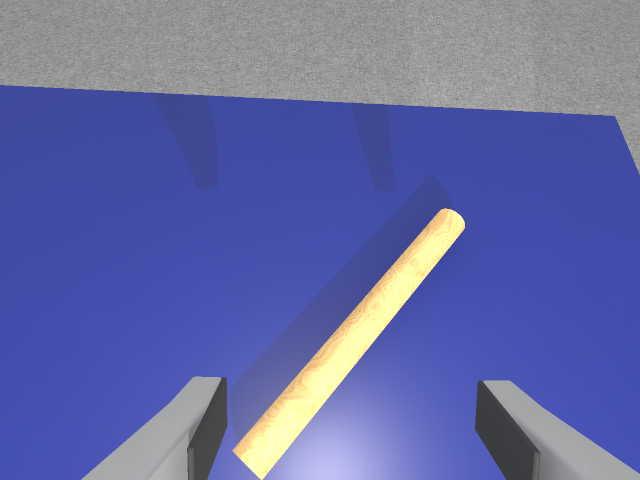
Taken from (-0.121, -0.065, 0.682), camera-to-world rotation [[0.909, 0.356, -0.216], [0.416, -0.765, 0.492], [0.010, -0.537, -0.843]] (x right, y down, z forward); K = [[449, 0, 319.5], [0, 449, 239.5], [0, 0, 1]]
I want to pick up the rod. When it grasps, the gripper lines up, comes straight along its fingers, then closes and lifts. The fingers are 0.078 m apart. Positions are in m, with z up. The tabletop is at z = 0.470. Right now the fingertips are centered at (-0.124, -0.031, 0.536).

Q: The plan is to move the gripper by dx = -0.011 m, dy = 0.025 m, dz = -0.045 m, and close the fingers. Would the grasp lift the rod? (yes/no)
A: no

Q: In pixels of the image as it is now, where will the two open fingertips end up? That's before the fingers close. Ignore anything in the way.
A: (252, 360) and (433, 362)

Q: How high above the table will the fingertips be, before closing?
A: 0.022 m
